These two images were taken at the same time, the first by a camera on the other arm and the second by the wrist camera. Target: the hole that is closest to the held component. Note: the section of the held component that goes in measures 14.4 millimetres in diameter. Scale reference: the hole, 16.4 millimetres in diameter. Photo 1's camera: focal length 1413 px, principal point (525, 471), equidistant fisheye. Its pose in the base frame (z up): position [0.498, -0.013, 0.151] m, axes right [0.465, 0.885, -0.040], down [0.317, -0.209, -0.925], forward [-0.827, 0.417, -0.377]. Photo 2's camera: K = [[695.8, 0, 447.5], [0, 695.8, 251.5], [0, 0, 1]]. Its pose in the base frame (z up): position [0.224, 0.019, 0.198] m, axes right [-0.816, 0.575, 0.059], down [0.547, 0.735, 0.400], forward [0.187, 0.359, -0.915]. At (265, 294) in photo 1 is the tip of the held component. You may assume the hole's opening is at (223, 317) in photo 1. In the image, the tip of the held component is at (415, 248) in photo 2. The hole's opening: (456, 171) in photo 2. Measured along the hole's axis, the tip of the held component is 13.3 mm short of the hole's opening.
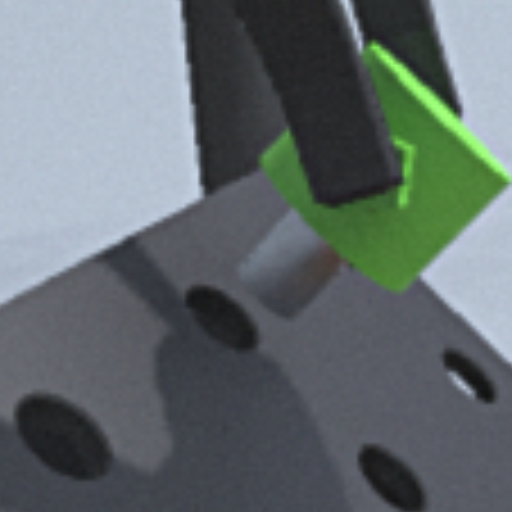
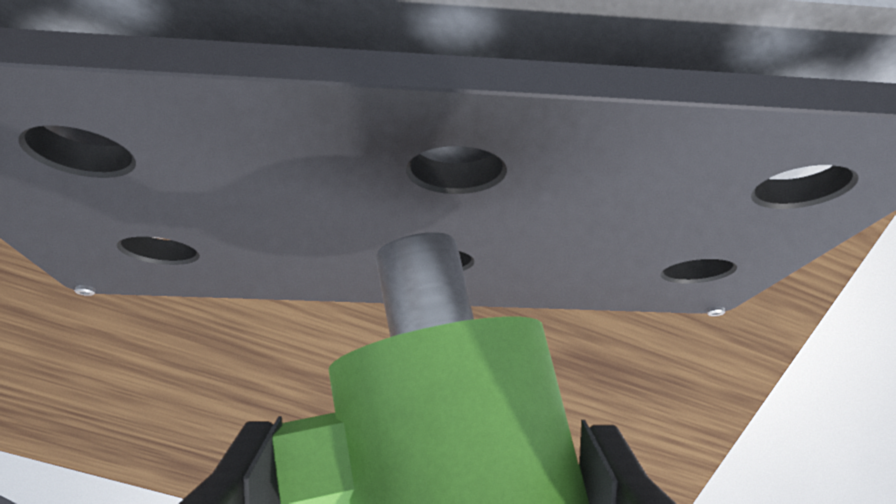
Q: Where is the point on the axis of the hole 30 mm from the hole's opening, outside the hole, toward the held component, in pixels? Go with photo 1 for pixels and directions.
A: (316, 208)
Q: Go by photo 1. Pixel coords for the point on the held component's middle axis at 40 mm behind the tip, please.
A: (415, 139)
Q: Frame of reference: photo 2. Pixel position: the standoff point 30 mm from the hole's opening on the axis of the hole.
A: (456, 336)
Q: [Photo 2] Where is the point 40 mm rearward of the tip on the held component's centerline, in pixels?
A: (464, 483)
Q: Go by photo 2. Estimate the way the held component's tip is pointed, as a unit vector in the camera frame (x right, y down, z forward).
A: [-0.21, -0.93, 0.32]
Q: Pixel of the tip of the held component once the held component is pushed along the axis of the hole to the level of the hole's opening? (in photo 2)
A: (417, 180)
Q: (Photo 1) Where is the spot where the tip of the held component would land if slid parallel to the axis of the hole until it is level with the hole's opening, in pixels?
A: (224, 341)
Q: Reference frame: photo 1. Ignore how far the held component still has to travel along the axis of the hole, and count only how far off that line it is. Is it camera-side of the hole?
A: Yes.
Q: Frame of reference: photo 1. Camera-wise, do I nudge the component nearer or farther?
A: farther
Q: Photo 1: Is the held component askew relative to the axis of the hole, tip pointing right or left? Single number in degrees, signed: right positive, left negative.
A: -3
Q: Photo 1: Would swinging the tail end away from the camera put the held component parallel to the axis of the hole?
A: No
